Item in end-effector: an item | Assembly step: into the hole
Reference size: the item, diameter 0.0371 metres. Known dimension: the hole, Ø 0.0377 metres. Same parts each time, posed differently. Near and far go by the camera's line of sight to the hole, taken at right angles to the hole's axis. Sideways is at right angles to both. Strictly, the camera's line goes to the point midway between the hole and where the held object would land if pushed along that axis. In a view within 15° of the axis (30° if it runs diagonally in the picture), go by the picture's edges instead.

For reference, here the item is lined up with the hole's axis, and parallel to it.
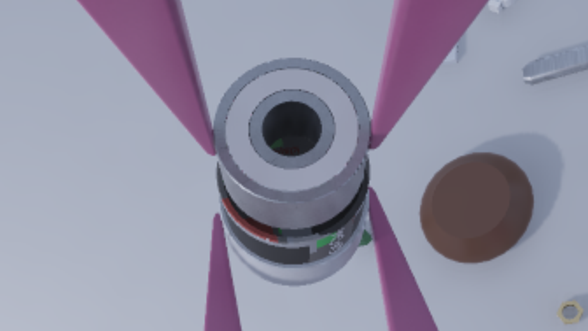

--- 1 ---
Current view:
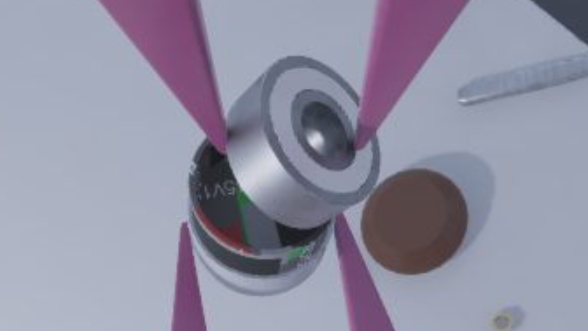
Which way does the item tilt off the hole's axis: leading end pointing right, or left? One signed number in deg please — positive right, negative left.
-30

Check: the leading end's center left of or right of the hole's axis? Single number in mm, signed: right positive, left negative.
4.7

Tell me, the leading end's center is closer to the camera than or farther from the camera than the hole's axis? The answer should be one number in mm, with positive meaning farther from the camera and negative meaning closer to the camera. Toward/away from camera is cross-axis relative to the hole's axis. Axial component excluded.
2.6

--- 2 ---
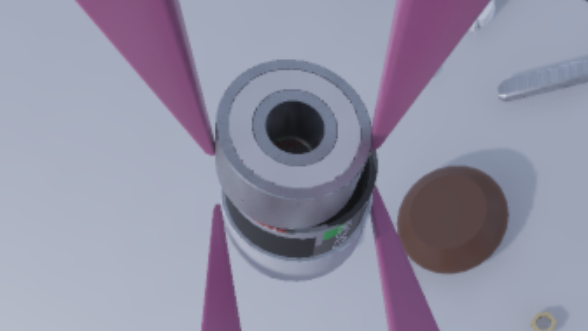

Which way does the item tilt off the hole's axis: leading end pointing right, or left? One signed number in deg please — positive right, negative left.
-4

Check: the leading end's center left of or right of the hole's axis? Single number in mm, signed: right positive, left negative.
-3.2

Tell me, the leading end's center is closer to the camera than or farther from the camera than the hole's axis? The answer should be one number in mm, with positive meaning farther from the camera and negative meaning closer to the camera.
-2.0

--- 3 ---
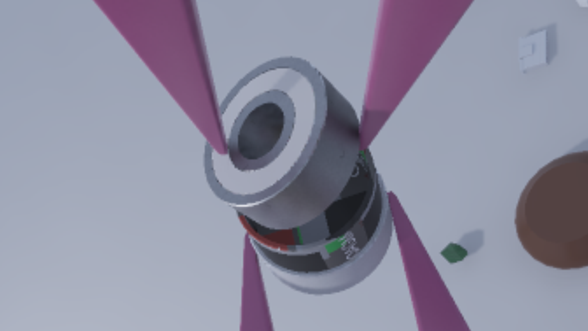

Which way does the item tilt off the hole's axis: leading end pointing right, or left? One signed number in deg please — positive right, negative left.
19

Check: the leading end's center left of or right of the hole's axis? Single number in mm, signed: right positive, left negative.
1.4

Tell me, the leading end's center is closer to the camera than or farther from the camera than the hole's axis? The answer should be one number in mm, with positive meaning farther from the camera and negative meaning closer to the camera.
-3.4
